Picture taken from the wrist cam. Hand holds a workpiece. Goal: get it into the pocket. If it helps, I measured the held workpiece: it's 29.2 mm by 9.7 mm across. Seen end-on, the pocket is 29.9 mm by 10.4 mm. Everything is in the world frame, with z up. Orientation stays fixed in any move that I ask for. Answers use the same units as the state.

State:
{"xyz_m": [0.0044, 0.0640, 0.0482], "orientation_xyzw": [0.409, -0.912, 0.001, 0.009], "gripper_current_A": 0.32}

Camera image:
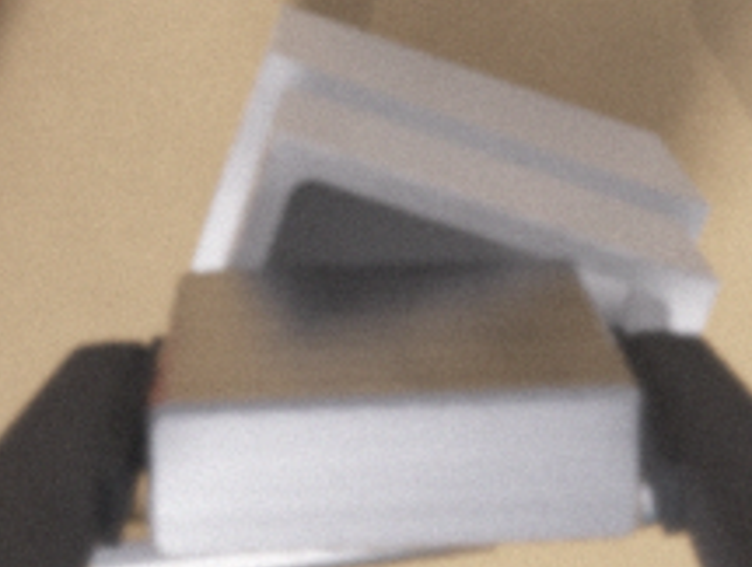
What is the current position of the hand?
[0.0044, 0.0640, 0.0482]
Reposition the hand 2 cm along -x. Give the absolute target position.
[-0.0156, 0.0640, 0.0482]
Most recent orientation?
[0.409, -0.912, 0.001, 0.009]
